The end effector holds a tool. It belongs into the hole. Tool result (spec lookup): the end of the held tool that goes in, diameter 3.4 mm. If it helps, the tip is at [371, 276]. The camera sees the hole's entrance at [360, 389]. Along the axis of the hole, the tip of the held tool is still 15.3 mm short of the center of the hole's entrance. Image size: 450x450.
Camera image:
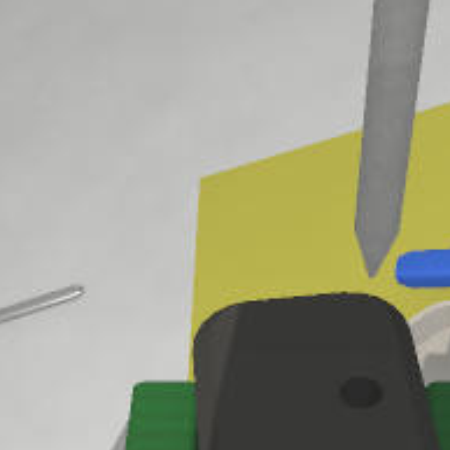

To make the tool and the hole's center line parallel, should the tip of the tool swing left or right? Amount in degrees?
Right, 2.2°

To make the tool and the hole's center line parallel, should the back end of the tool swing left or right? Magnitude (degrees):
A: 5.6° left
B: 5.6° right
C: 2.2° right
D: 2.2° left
D

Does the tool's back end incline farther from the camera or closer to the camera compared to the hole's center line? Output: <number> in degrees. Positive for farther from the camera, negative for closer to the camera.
0.4

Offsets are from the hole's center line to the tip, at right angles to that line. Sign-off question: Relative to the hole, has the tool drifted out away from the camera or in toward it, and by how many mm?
In toward the camera, 1 mm

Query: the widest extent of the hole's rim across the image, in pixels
41 px

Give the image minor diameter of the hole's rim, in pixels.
32 px

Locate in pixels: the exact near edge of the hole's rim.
[359, 406]

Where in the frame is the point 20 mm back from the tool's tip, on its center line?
[395, 54]

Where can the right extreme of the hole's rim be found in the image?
[381, 390]

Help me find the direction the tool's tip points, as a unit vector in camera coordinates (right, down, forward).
[-0.03, 0.65, 0.76]

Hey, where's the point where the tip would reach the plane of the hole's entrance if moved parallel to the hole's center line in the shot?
[365, 396]
